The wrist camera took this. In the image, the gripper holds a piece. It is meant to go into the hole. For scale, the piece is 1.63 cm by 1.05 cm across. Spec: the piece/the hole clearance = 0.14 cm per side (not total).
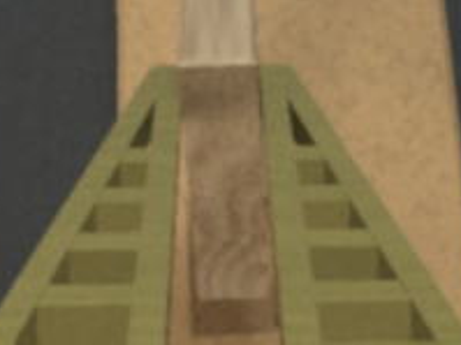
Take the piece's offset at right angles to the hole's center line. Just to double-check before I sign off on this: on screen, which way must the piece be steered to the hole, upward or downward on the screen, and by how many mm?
Downward, 1 mm
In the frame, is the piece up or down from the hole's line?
It's up from the line in the frame.
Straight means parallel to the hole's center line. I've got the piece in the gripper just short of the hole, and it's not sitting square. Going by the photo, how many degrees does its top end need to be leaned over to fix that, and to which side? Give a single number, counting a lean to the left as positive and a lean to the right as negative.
-3°
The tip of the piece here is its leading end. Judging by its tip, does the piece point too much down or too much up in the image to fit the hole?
down
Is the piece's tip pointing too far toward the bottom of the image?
Yes
